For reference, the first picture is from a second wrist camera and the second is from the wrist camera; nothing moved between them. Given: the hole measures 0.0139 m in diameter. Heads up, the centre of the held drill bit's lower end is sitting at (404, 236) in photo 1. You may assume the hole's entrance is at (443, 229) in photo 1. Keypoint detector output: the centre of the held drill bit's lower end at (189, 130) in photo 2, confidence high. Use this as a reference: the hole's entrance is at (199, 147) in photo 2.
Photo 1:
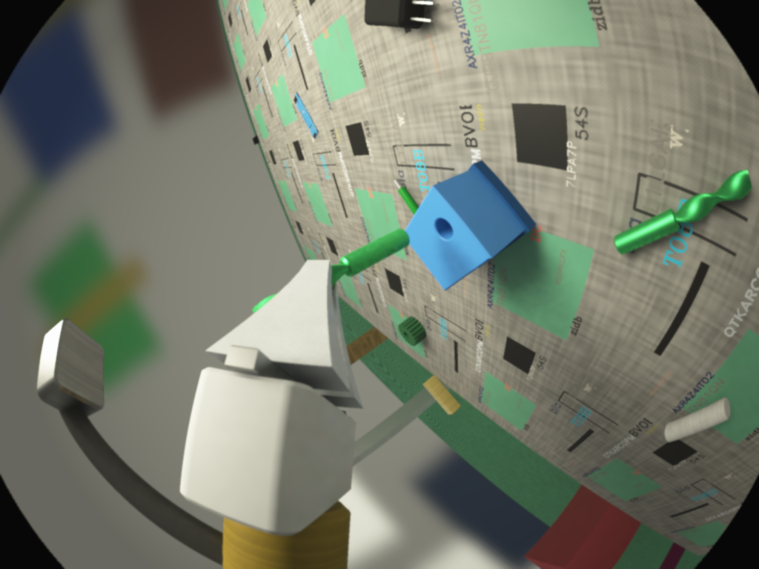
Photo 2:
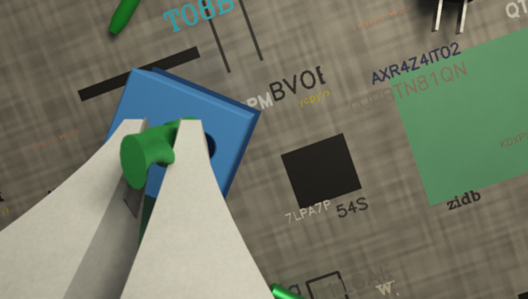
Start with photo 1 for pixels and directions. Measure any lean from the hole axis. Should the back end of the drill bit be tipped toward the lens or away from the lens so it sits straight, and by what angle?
Away from the lens, 3°

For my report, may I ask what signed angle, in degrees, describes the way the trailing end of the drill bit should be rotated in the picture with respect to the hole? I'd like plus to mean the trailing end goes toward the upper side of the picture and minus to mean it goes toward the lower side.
-2°

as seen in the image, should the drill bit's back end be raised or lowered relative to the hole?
it should be lowered.

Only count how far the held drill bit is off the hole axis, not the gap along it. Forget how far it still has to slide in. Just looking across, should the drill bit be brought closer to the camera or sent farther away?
closer

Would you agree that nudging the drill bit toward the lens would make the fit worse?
No
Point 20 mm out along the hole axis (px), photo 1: (419, 243)
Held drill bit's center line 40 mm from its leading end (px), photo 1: (344, 268)
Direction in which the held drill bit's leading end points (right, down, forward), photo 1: [0.78, -0.47, 0.41]
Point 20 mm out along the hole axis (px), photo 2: (191, 153)
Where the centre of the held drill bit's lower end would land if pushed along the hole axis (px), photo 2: (199, 126)
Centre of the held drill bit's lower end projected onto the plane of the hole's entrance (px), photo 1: (431, 221)
